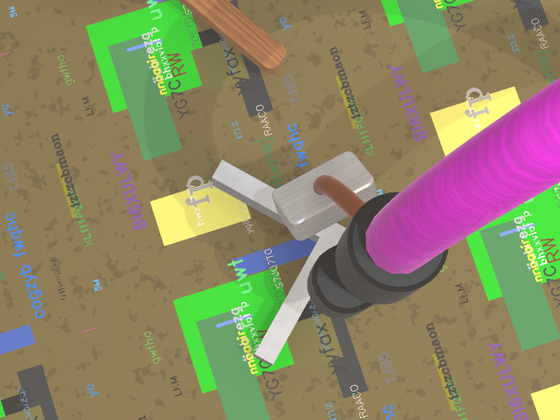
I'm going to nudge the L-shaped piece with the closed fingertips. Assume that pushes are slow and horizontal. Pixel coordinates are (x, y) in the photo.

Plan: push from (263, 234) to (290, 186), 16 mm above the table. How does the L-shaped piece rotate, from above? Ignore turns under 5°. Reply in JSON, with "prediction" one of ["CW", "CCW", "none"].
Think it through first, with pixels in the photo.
In the photo, it goes mostly up.
The center of mass is at (286, 252).
The push's line passes left of the center of mass.
Pushing up, left of the center of mass, turns it clockwise.
Answer: {"prediction": "CW"}
